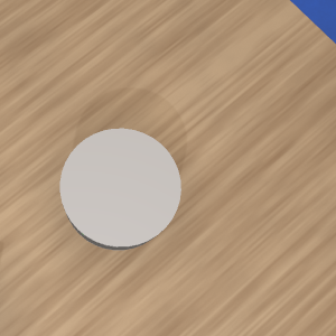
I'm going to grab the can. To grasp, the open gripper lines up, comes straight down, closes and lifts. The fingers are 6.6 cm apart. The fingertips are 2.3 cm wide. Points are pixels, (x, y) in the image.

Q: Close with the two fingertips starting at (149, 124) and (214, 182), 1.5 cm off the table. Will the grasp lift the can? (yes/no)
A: no
